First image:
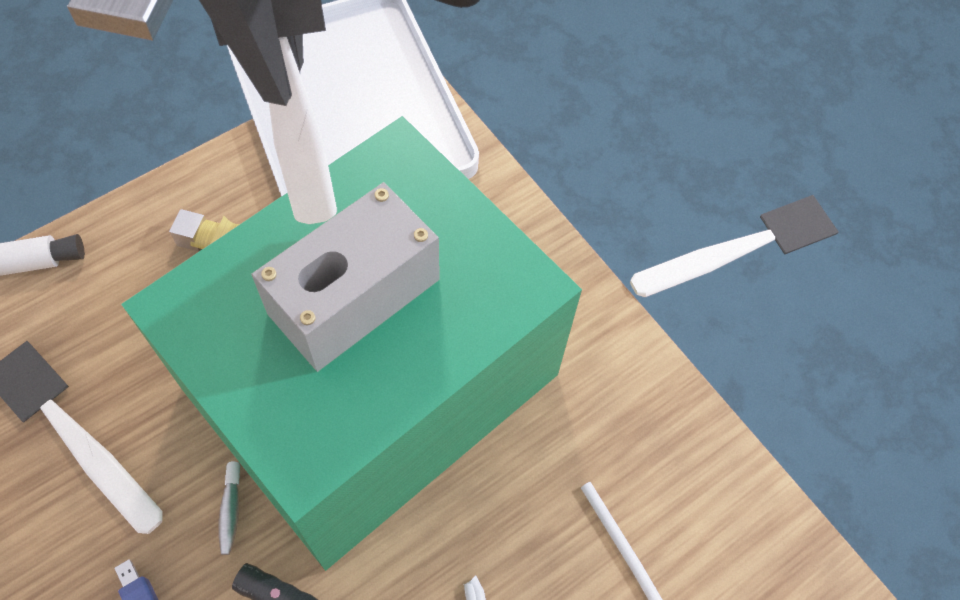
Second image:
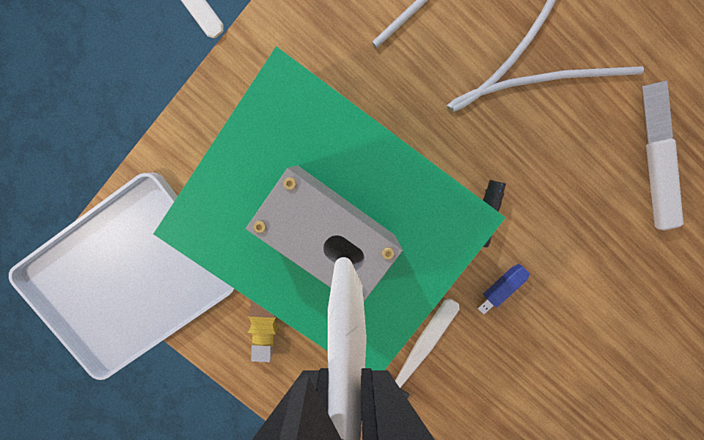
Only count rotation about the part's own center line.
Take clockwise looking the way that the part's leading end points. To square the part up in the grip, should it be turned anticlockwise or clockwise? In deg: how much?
25° clockwise
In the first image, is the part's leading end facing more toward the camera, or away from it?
Away
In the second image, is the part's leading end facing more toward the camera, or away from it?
Away
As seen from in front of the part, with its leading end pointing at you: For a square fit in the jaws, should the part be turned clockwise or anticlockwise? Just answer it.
Anticlockwise
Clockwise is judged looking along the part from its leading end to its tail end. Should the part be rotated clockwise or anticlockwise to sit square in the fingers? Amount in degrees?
25° anticlockwise
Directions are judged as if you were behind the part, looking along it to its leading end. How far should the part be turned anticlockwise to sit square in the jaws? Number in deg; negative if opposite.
-25
